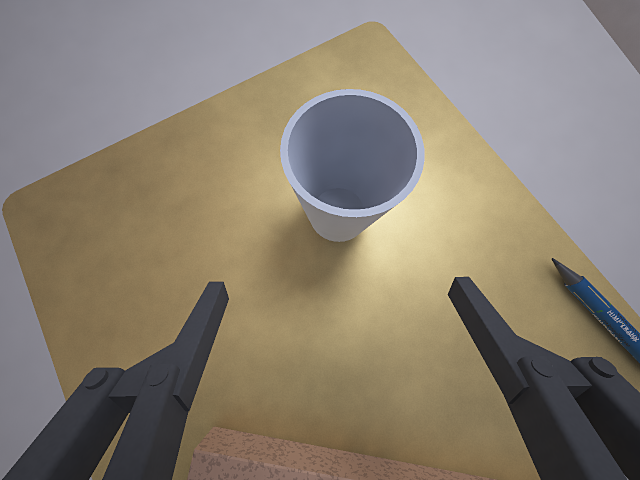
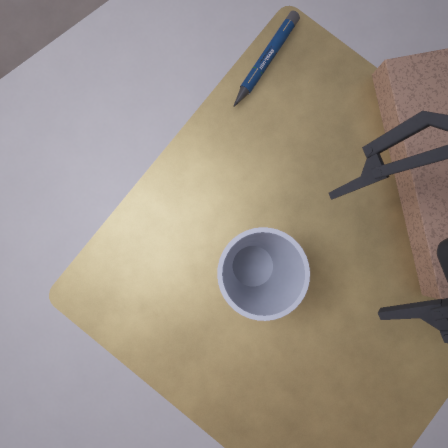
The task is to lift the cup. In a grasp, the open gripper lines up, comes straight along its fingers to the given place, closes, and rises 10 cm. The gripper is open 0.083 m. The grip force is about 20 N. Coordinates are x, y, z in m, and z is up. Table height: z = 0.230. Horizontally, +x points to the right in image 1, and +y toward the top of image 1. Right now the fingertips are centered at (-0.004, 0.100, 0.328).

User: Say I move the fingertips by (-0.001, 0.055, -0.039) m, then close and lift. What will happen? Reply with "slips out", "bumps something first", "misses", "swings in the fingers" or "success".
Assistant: success

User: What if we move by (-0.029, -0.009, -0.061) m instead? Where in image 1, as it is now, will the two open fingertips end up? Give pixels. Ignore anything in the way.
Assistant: (212, 311) and (352, 308)

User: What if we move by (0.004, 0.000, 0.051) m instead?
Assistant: (147, 276) and (624, 267)

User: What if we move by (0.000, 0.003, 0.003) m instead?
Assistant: (224, 280) and (453, 276)

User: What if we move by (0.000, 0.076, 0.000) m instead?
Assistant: (241, 114) and (429, 111)
